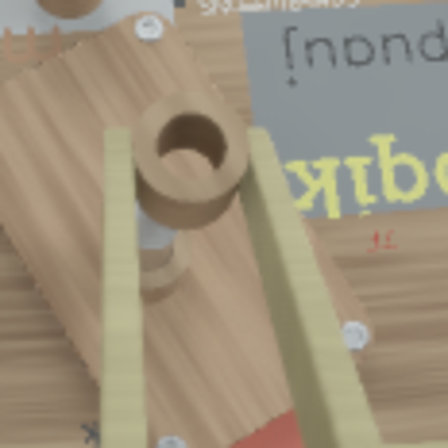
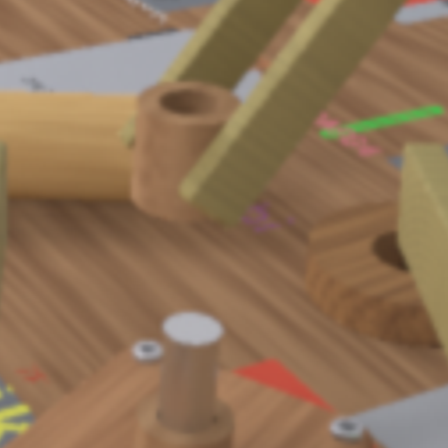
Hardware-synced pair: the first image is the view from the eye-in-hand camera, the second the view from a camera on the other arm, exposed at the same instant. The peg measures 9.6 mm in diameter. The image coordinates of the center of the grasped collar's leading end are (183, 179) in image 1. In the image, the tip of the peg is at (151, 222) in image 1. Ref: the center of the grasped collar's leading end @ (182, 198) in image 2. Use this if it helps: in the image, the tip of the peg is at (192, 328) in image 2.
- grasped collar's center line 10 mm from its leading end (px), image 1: (188, 160)
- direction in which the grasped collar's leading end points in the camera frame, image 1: [-0.01, 0.34, 0.94]
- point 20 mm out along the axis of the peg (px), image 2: (201, 221)
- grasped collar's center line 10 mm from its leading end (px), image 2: (187, 142)
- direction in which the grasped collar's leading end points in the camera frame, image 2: [-0.05, 0.91, 0.42]
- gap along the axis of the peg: 22.3 mm
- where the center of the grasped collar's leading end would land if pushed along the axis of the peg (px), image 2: (173, 317)
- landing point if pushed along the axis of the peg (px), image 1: (175, 215)

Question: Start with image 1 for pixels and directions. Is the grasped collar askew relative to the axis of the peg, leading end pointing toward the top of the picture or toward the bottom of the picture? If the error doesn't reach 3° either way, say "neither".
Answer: neither

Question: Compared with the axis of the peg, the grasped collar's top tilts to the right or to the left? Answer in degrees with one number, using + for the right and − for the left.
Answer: 0

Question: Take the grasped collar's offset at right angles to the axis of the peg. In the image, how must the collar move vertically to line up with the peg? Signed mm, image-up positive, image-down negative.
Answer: -1.3 mm
